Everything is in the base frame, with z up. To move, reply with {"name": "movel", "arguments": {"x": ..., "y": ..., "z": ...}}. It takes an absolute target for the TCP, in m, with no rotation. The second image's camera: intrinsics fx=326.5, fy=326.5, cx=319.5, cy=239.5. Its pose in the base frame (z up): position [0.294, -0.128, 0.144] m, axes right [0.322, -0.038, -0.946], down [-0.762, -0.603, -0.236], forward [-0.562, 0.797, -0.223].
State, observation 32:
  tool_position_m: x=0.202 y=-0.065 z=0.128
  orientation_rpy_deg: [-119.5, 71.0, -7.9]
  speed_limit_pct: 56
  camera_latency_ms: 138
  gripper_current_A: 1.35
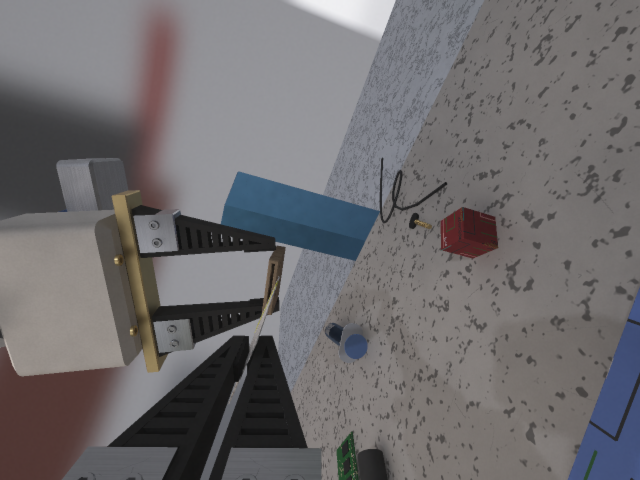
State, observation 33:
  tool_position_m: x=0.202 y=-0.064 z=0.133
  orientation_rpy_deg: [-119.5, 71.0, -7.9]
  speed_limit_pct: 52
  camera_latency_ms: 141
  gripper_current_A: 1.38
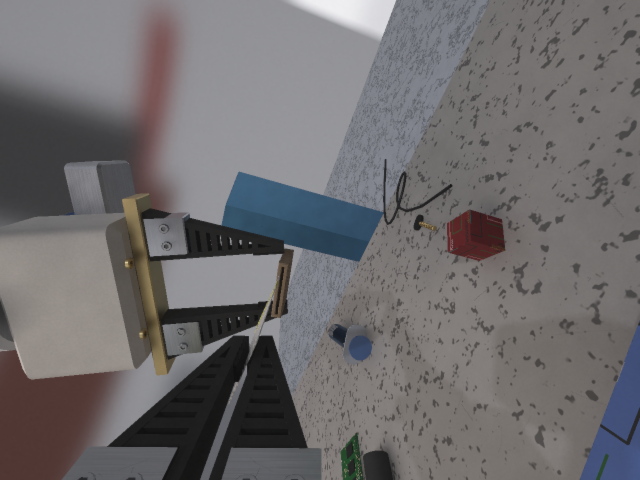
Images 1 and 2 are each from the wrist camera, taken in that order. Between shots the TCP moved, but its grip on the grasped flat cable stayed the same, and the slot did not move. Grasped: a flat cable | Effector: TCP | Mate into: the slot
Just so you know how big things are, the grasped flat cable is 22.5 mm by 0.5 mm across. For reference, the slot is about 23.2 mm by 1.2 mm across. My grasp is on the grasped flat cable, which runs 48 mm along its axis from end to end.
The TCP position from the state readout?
x=0.202 y=-0.064 z=0.133
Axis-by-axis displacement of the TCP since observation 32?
x=0.000 y=0.001 z=0.005
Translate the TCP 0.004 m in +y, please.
{"name": "movel", "arguments": {"x": 0.202, "y": -0.060, "z": 0.133}}
